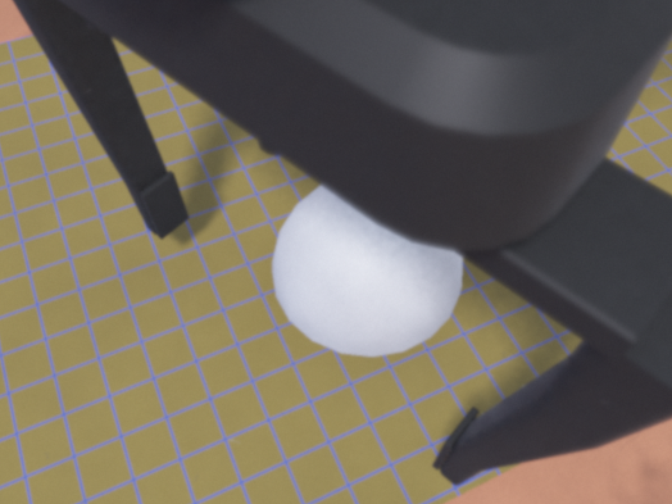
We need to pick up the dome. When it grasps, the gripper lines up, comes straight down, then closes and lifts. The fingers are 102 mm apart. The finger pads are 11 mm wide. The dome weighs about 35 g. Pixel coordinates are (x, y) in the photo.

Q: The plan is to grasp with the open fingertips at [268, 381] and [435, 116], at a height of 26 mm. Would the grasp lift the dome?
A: No.
